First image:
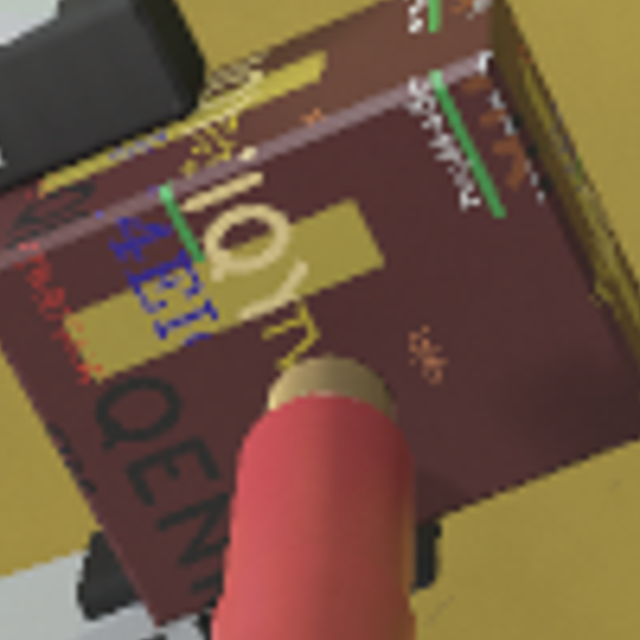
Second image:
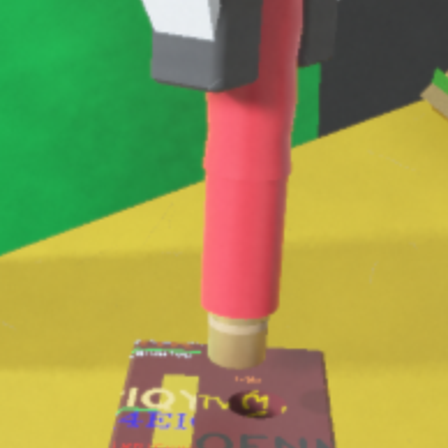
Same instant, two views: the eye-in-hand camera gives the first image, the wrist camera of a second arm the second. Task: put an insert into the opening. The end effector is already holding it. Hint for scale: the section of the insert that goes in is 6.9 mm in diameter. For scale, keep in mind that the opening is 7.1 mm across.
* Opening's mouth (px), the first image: [332, 412]
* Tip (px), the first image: [330, 410]
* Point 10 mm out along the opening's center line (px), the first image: [326, 500]
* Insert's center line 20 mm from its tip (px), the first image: [316, 603]
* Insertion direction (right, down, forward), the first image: [-0.02, -0.38, 0.93]
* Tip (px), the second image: [236, 356]
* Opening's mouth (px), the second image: [256, 404]
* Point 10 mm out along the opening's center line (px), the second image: [262, 327]
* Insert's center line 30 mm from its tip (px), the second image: [251, 105]
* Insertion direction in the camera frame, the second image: [-0.07, 0.93, 0.37]
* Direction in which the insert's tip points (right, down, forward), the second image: [-0.07, 0.93, 0.37]
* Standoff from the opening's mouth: 5.5 mm
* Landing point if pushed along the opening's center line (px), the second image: [234, 397]
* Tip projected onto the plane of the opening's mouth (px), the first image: [333, 364]
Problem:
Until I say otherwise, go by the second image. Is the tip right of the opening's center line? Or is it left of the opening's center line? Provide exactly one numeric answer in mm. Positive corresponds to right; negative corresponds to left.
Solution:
-2.7
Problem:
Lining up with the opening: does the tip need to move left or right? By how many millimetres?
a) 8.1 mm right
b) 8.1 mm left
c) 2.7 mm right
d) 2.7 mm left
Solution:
c
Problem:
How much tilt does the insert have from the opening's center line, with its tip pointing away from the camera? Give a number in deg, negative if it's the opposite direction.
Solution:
0
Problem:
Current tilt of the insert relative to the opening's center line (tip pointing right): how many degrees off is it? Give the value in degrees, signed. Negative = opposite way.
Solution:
0
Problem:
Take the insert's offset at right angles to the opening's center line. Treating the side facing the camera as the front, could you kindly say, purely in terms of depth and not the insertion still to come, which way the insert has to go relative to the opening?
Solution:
Toward the front
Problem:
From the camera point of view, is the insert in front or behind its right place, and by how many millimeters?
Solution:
Behind, 1.3 mm
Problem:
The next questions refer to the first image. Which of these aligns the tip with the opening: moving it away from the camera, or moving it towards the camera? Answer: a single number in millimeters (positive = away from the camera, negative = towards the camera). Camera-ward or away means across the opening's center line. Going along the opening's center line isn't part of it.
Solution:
+3.0
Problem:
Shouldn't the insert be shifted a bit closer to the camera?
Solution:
No
